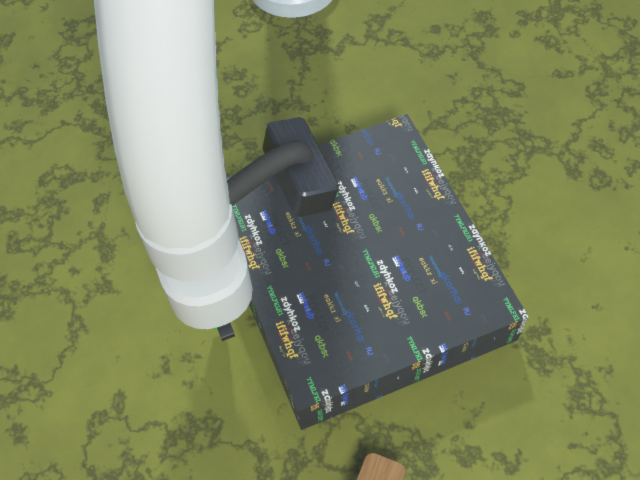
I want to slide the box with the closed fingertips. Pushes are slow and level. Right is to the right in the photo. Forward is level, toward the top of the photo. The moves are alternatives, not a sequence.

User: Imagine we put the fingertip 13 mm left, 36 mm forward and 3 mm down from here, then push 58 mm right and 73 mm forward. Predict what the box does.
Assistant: It slides, and turns clockwise by about 25° (seen from above).

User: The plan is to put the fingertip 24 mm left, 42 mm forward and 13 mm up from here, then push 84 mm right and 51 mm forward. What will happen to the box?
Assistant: It slides, and turns clockwise by about 20° (seen from above).

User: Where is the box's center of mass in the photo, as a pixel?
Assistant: [357, 261]

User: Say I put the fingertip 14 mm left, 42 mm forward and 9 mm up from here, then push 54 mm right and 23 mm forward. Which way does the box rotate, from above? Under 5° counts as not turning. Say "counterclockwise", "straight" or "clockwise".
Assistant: clockwise

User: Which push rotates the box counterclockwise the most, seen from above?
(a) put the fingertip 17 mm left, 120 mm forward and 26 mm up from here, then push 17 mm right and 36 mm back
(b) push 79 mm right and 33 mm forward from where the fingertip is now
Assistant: (a)
